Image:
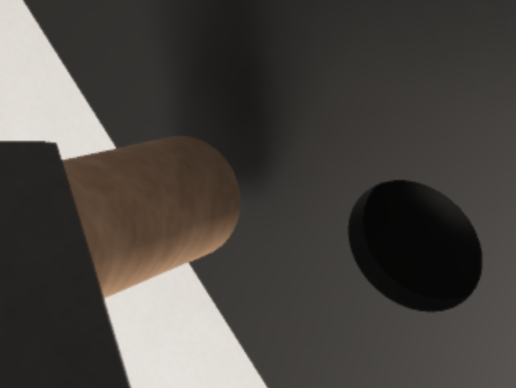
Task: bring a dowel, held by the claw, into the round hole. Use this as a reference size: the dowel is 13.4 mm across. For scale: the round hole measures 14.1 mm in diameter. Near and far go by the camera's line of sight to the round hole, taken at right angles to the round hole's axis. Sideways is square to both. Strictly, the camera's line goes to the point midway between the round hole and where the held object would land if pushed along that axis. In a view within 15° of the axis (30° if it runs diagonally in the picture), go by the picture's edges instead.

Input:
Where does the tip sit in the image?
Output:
(182, 197)

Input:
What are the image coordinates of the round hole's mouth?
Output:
(412, 246)

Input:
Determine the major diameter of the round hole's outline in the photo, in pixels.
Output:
148 px

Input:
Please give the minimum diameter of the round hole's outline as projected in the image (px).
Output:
116 px

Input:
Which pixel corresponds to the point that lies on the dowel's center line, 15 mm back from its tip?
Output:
(115, 218)

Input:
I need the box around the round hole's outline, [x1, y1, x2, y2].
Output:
[348, 180, 482, 311]

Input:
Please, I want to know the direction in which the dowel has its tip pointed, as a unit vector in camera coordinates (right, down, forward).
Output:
[0.56, -0.10, 0.82]

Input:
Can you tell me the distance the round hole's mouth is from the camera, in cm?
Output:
12.1 cm

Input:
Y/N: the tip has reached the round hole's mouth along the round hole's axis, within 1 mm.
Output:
No

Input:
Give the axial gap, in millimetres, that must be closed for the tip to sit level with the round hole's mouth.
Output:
7.2 mm

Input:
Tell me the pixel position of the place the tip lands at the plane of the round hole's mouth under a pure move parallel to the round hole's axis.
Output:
(220, 175)

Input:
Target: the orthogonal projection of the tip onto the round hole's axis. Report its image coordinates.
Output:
(377, 274)

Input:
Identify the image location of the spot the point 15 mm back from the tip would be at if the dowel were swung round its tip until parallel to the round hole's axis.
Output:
(92, 248)

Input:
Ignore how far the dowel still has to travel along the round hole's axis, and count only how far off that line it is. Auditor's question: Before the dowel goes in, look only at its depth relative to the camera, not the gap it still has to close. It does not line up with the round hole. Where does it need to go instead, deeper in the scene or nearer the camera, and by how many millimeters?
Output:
Nearer the camera, 15.2 mm

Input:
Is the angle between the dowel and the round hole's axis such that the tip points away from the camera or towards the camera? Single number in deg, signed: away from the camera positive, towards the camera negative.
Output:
18

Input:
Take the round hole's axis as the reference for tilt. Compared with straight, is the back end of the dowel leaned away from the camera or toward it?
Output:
Toward the camera

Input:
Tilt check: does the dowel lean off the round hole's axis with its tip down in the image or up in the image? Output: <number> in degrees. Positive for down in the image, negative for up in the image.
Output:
4

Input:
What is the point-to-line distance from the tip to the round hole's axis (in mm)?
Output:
23.0 mm
